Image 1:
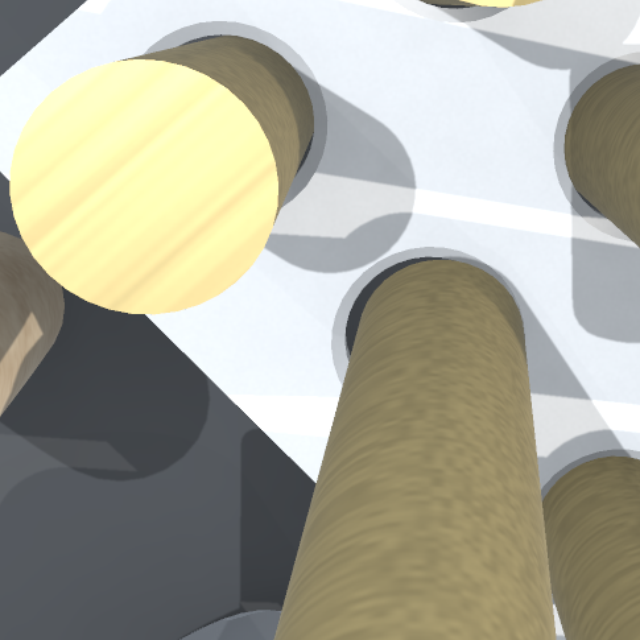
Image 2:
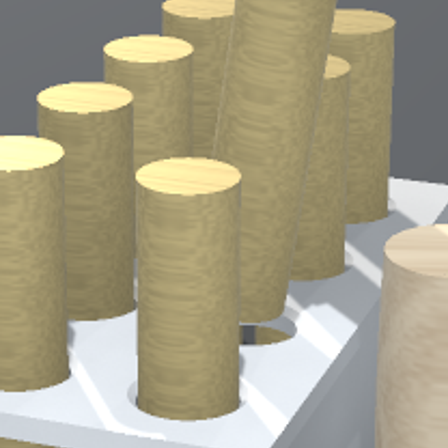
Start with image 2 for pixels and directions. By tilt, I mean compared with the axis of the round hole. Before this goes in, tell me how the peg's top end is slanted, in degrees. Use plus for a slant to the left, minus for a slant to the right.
-8°
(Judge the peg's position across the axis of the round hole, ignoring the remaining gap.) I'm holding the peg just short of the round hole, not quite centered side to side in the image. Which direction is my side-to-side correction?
Rightward.
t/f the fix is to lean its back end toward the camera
false
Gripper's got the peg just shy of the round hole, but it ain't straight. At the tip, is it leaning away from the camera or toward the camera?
Away
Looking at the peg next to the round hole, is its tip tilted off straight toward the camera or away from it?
Its tip is tilted off away from the camera.
